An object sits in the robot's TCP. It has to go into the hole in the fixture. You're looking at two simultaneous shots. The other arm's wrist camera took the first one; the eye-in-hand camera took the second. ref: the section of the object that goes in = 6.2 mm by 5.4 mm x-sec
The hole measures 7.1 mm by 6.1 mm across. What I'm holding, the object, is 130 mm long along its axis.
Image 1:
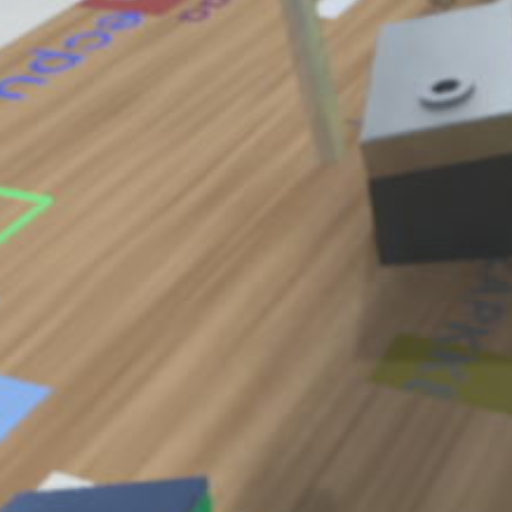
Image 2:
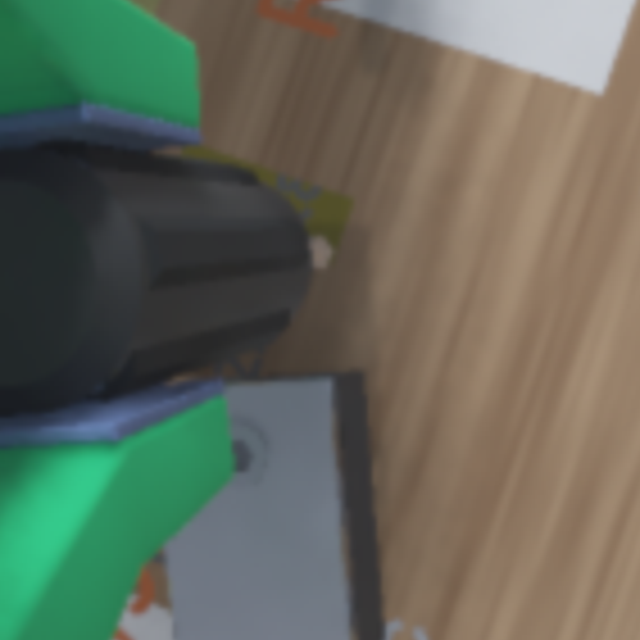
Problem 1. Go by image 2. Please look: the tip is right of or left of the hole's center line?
Right

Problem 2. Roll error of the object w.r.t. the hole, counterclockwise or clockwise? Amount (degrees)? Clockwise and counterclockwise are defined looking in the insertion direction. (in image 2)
Hard to tell from this view: somewhere between 23° clockwise and 10° counterclockwise. I'd look again from closer, or from another side.

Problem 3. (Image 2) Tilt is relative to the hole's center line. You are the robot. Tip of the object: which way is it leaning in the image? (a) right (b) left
a

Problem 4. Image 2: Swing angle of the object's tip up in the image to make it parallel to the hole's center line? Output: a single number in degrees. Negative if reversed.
-4

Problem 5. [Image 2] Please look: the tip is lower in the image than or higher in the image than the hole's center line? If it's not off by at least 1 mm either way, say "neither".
Higher

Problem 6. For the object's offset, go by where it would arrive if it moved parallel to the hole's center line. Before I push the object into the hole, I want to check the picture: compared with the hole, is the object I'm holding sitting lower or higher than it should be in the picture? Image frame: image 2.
higher
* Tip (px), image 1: (330, 158)
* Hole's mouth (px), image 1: (445, 86)
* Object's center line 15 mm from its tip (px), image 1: (315, 84)
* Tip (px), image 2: (316, 252)
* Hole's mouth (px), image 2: (235, 456)
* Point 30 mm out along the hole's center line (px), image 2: (199, 473)
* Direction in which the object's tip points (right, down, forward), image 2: [0.00, -0.02, 1.00]
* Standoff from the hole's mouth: 8.2 mm
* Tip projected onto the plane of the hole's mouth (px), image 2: (322, 255)
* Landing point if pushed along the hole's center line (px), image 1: (342, 195)
